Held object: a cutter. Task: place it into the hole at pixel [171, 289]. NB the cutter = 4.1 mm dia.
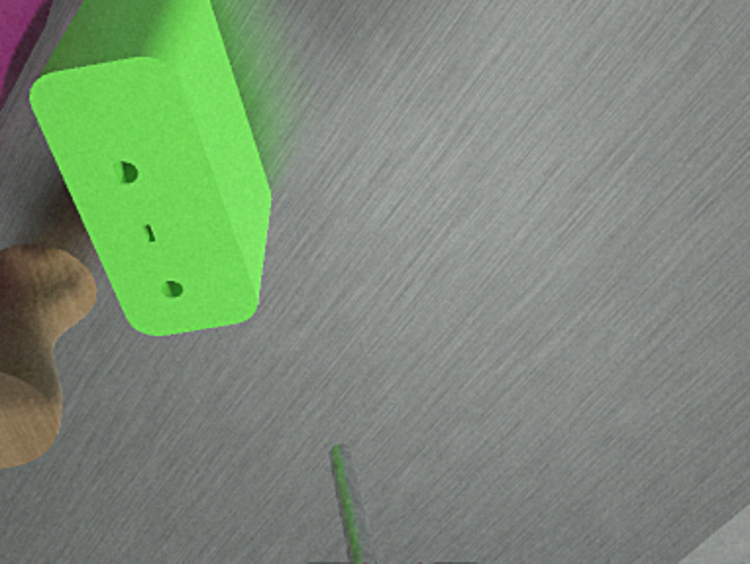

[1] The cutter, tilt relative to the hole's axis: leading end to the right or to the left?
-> left
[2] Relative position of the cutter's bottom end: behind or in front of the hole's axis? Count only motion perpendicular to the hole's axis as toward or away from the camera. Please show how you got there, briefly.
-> Leading end at (339, 452), hole at (171, 289)
Gap along the axis ≈ 25.4 mm
Pushed straight in, it lands at (341, 335)
Its miss has a component of 31.3 px away from the viewer
Scale that way ≈ 3.67 px/mm
Offset = 31.3 / 3.67 = 8.5 mm
Answer: behind
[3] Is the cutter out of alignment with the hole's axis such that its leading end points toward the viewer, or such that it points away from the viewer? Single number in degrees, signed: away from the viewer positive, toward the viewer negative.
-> 18
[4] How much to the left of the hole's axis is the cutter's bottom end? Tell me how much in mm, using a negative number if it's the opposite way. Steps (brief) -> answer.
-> Leading end at (339, 452), hole at (171, 289)
Gap along the axis ≈ 25.4 mm
Pushed straight in, it lands at (341, 335)
Its miss has a component of 174.9 px to the right
Scale that way ≈ 5.07 px/mm
Offset = 174.9 / 5.07 = 34.5 mm
Answer: -34.5
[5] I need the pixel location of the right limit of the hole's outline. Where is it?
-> (183, 290)
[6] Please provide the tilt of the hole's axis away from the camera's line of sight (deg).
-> 47
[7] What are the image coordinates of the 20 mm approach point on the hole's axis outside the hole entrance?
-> (149, 377)
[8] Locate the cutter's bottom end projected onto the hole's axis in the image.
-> (142, 405)
